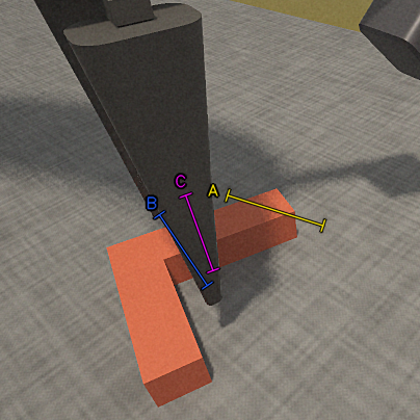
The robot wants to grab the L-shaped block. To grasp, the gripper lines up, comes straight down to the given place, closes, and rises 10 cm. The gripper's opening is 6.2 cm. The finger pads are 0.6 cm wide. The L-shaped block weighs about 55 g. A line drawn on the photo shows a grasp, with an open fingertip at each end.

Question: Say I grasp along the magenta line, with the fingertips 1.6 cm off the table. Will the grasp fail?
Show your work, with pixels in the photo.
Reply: Open fingertips: [185, 195] and [213, 270]
Way in: clear.
The fingers overlap it by 0.3 cm from their tips.
Width at the pads: 2.2 cm
Once gripped, the pads press on it about 5° from head-on.
Weight: about 55 g
Center of mass: [190, 272], 2.0 cm horizontally from the middle of where it's gripped
The pads can hold that.
Answer: No
